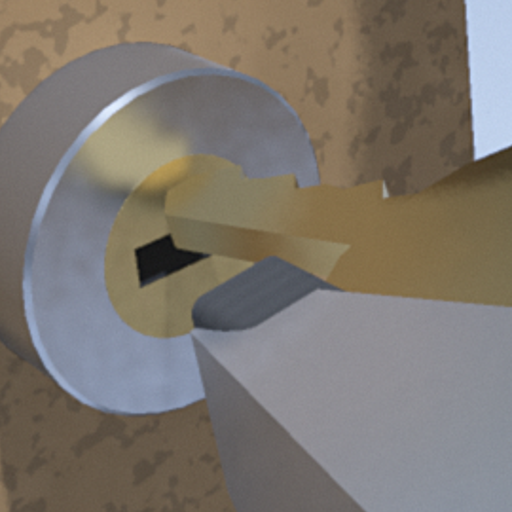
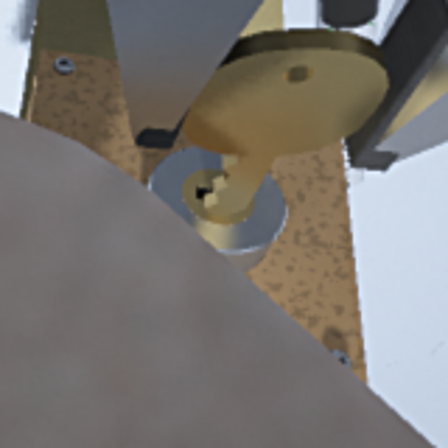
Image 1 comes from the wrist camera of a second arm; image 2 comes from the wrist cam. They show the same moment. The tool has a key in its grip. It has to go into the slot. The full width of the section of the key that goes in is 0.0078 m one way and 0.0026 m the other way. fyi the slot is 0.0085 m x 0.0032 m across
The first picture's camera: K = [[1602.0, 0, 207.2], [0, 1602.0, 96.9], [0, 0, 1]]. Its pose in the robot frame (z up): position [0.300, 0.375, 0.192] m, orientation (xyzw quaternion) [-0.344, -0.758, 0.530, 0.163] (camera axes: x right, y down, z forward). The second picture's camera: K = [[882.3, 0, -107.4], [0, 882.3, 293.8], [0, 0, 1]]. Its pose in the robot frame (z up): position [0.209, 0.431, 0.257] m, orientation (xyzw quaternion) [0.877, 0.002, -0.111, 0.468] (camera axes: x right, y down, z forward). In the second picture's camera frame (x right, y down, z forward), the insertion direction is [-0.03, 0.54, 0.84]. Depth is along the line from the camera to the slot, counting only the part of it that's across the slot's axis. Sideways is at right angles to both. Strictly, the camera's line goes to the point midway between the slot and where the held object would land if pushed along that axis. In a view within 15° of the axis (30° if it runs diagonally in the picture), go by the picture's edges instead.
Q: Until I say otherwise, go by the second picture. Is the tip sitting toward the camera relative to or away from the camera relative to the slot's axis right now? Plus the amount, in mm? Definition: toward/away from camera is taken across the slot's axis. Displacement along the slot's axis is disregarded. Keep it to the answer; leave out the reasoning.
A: Toward, 4 mm
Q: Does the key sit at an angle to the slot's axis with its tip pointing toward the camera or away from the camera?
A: Away
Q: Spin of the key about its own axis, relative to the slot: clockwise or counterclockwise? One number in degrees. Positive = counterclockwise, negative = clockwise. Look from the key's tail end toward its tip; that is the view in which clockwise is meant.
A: 6
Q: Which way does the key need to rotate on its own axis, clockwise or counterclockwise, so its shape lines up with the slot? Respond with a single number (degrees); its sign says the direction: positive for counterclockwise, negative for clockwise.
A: -6
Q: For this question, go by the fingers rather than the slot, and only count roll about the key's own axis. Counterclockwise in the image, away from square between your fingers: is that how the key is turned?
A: Yes
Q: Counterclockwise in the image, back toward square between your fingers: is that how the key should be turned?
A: No
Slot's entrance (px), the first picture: (185, 246)
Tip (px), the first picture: (185, 199)
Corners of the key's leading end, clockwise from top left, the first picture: (166, 191), (191, 175), (202, 207), (178, 223)
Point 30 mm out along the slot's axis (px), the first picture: (490, 413)
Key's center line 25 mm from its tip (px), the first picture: (447, 239)
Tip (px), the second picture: (219, 209)
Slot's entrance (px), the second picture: (218, 196)
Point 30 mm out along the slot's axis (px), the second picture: (280, 79)
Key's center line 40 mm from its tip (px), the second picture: (288, 80)
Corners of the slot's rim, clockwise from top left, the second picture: (195, 186), (240, 193), (240, 206), (195, 198)
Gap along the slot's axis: 1 mm
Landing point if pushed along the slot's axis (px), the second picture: (217, 212)
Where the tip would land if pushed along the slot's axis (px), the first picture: (178, 196)
